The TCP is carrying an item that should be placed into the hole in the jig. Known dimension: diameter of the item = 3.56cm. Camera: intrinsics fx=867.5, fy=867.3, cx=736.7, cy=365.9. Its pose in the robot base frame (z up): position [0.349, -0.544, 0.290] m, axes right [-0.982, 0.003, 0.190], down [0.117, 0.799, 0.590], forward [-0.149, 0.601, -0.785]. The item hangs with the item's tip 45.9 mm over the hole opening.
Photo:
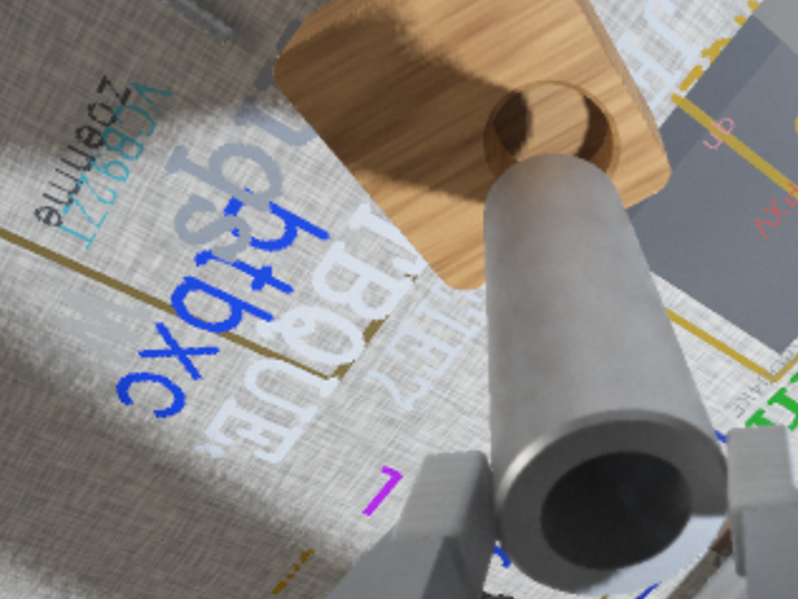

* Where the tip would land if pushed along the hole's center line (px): [551, 150]
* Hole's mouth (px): [553, 147]
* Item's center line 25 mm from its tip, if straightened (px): [558, 270]
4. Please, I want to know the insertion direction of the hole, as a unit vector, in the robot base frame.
[0.00, 0.00, -1.00]
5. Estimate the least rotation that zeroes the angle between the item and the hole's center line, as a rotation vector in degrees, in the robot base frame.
[-5, 4, 0]
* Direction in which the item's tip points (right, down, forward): [-0.25, -0.51, 0.82]
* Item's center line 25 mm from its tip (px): [564, 261]
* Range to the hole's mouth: 27.2 cm
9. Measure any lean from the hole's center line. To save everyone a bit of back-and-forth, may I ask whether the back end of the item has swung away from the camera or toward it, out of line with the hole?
Toward
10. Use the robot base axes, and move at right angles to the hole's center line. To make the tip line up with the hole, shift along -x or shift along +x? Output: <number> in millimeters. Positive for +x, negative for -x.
-0.6
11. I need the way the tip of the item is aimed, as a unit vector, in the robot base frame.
[0.07, 0.08, -0.99]
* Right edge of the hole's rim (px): [613, 146]
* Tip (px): [555, 221]
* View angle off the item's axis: 22 degrees
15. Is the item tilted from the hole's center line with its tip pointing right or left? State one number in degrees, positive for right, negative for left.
-3
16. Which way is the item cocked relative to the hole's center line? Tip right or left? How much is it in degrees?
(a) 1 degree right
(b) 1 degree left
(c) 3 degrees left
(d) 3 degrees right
c
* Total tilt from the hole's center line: 6 degrees
